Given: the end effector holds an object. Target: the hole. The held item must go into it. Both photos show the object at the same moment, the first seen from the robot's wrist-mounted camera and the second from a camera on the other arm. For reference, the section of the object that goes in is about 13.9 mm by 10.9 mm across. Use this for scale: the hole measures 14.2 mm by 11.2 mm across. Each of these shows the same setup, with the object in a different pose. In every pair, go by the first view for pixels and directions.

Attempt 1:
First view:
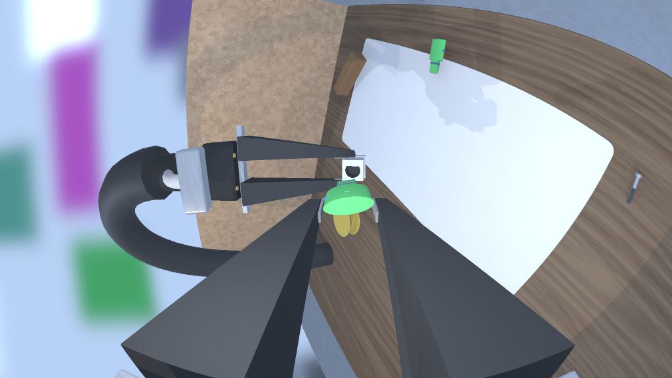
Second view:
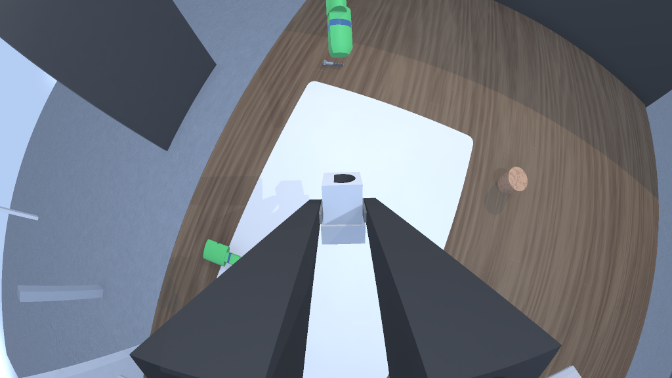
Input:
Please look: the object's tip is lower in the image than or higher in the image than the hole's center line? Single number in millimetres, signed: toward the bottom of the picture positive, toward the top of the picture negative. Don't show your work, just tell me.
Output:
0.1
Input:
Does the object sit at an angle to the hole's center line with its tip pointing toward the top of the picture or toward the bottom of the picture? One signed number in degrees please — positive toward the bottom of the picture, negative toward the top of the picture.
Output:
0.5
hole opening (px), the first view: x=352, y=170
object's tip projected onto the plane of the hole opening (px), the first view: x=352, y=170

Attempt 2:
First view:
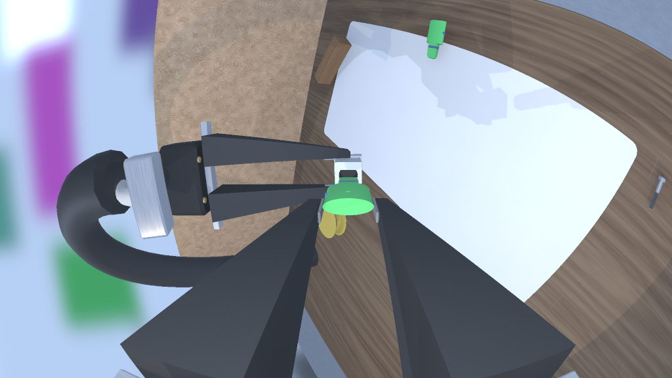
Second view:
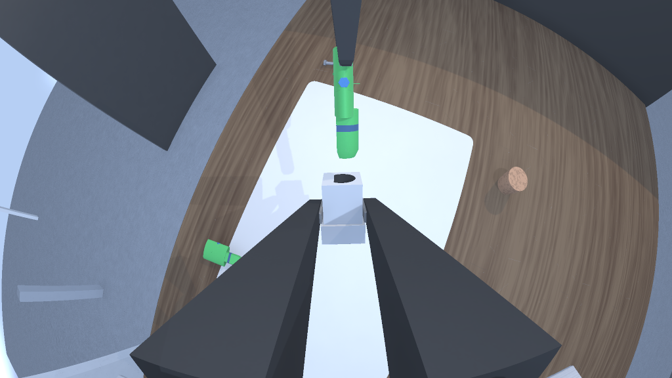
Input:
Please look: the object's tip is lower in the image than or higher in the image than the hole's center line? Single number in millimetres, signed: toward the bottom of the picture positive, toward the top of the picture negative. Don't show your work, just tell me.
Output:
1.9
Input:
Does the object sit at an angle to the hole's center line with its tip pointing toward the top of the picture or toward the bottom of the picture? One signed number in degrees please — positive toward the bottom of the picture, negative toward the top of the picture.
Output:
-0.4
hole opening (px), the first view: x=348, y=175
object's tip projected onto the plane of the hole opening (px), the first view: x=348, y=177

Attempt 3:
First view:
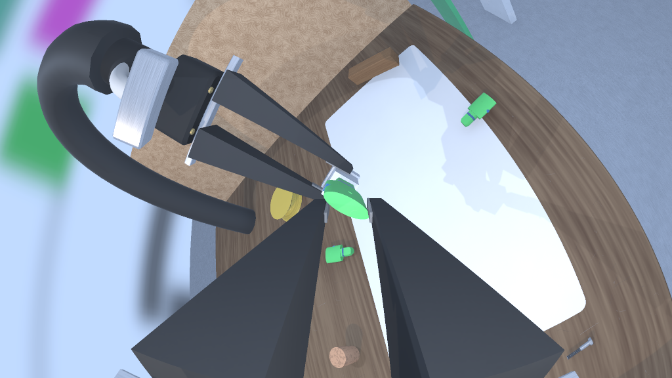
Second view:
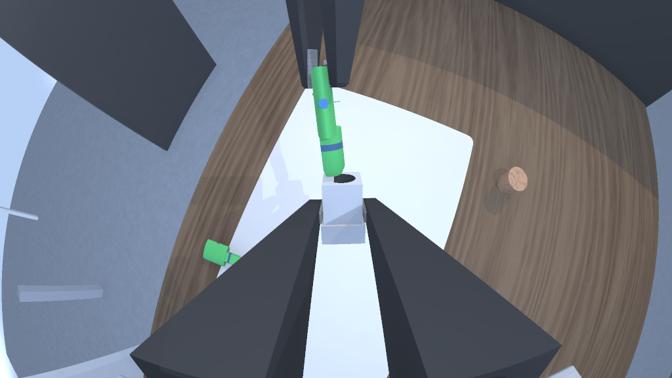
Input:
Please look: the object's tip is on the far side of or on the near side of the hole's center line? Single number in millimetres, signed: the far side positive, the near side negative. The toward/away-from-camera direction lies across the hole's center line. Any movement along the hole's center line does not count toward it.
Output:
-4.4
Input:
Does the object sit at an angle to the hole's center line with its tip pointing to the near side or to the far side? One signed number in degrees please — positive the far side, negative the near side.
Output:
3.6
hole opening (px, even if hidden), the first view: x=340, y=189
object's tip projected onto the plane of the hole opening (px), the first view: x=343, y=183

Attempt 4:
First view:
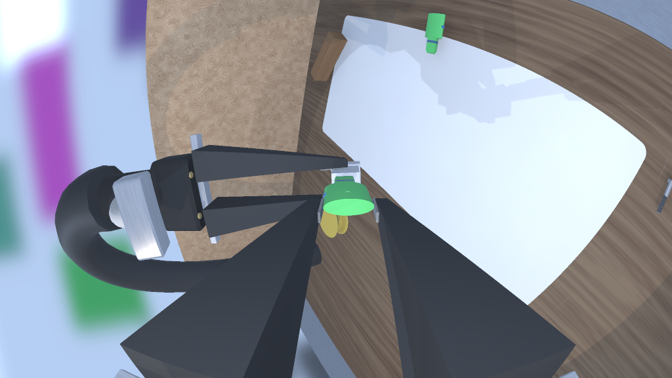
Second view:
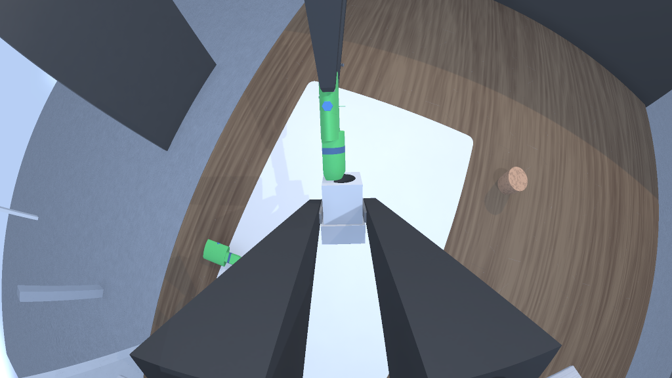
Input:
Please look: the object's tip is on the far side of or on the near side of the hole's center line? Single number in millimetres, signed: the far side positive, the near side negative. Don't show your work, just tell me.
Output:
-4.8
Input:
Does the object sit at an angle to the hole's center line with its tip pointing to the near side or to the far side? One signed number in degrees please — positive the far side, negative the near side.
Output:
0.3
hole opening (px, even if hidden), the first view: x=346, y=186
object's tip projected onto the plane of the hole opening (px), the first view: x=344, y=179

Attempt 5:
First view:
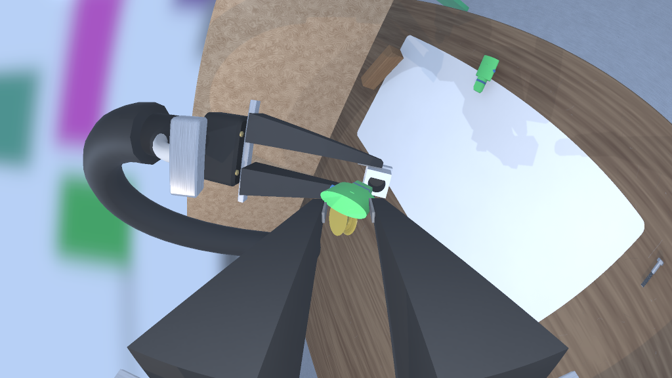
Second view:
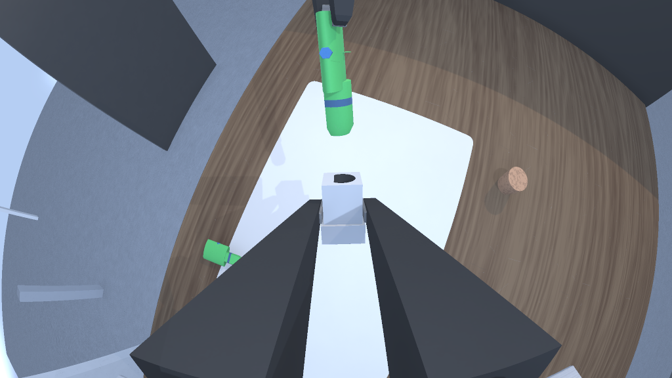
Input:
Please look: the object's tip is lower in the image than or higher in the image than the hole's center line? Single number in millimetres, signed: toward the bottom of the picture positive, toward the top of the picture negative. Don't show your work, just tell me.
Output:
-2.7
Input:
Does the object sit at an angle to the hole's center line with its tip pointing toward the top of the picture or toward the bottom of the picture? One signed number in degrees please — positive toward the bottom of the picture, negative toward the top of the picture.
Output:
4.2
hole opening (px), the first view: x=376, y=183
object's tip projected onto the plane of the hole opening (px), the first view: x=365, y=180

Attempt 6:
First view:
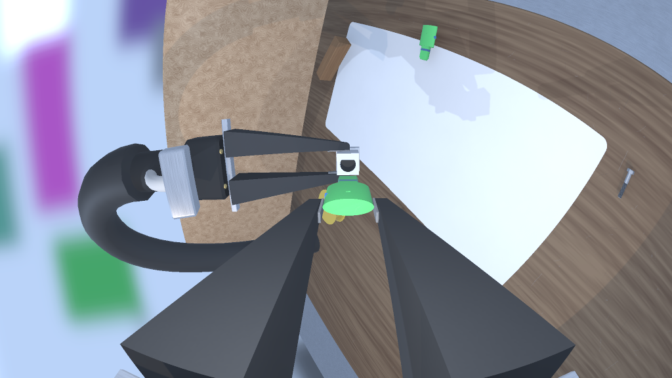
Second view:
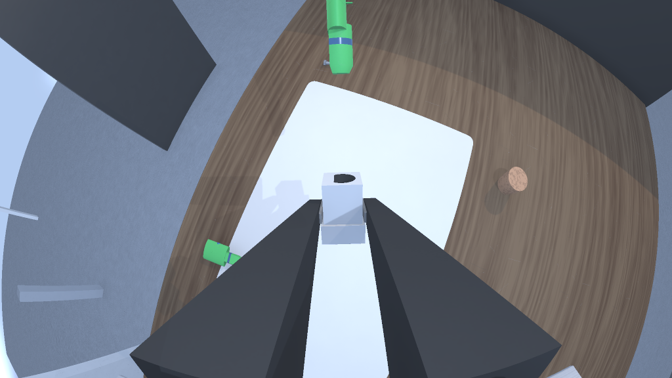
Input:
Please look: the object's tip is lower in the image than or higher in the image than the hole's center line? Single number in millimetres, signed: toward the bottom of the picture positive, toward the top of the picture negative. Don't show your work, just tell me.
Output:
0.0
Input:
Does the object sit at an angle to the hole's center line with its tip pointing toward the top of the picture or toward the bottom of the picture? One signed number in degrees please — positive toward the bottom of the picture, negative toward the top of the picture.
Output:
0.0
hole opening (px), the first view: x=347, y=164
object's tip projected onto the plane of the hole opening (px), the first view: x=347, y=164
